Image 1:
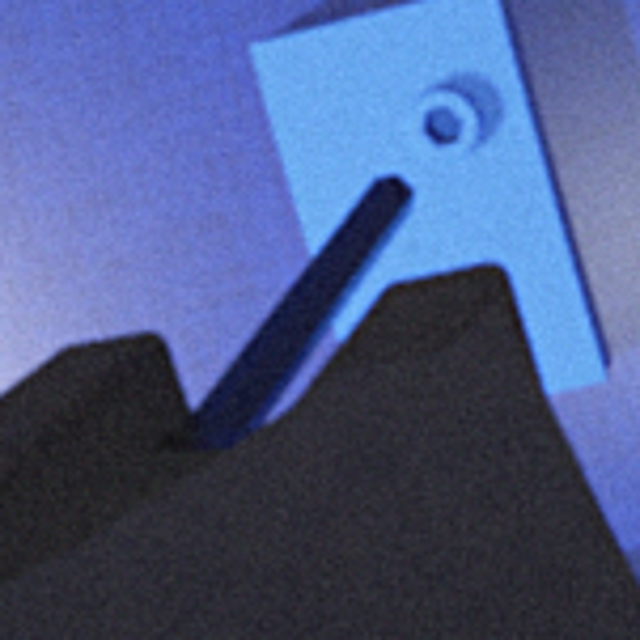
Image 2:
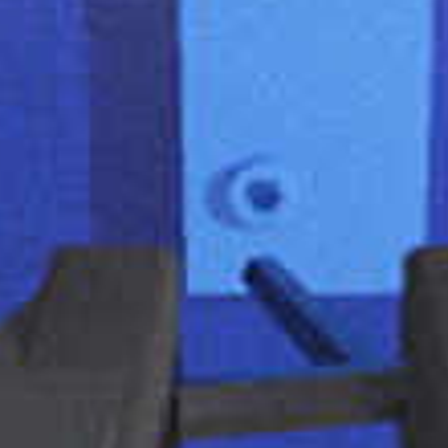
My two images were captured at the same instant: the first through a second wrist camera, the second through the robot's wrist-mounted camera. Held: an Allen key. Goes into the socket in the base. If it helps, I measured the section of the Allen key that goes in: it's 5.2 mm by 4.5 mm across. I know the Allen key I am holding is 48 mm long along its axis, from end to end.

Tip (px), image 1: [394, 192]
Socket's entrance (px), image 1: [442, 126]
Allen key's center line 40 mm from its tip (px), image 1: [225, 422]
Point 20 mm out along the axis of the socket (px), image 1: [407, 159]
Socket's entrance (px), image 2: [262, 196]
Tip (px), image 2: [261, 274]
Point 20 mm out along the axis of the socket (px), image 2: [260, 260]
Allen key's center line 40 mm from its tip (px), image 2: [356, 373]
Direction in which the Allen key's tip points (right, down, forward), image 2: [-0.21, 0.00, 0.98]
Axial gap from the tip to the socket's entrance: 27.8 mm
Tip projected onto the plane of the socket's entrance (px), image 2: [263, 184]
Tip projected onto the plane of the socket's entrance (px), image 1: [444, 140]
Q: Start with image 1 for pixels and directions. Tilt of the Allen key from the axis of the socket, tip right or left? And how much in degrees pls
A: Right, 8°
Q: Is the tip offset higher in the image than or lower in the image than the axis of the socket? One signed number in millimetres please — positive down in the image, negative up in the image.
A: +1.8
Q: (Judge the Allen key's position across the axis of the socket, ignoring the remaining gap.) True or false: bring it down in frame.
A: False
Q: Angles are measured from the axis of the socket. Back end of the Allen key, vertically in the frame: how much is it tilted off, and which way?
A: 15°, down
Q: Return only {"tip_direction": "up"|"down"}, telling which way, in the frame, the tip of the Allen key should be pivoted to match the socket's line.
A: {"tip_direction": "down"}
